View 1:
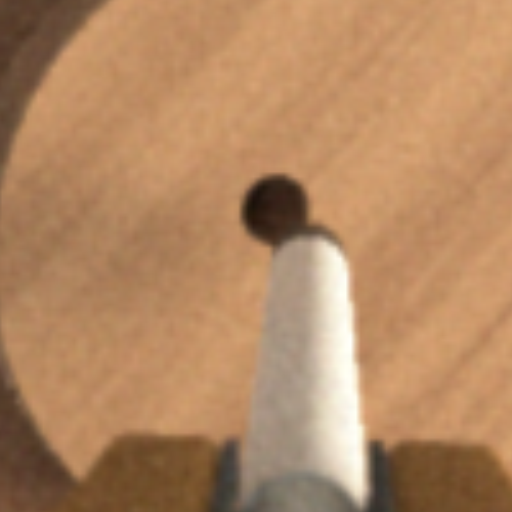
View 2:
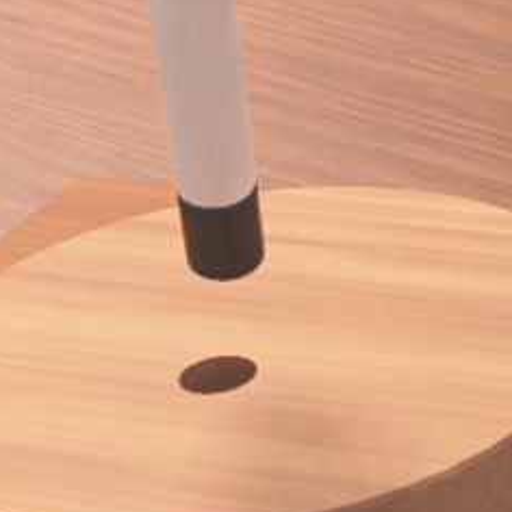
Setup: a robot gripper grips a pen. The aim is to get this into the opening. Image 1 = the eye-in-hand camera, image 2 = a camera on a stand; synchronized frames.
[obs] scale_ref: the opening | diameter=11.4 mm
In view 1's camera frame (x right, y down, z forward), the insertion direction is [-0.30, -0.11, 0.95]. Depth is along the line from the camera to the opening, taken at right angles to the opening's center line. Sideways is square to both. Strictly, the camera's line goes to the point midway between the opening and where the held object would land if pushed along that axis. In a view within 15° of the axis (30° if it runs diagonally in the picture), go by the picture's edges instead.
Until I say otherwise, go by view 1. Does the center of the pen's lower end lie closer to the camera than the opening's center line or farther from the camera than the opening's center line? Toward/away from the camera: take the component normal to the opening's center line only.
Farther
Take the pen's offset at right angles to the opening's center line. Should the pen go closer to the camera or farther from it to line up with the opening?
Closer
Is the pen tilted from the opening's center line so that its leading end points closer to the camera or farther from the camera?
Farther
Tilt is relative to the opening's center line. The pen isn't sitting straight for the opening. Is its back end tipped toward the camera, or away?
Toward
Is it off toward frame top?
No
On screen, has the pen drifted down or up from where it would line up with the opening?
Down
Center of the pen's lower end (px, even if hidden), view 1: x=308, y=257
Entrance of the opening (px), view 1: x=275, y=210
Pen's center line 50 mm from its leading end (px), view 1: x=306, y=329
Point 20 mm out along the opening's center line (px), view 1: x=315, y=232
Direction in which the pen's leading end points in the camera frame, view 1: [0.01, -0.10, 1.00]
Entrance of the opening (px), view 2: x=217, y=374
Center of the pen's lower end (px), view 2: x=226, y=259
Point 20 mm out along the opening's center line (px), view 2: x=193, y=248
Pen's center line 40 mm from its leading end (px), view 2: x=195, y=31
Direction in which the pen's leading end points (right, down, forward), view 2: [0.00, 0.69, 0.72]
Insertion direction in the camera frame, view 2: [0.10, 0.87, 0.49]
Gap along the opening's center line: 17.2 mm
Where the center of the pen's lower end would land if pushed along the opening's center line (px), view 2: x=246, y=367
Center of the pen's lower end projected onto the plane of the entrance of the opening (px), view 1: x=274, y=236
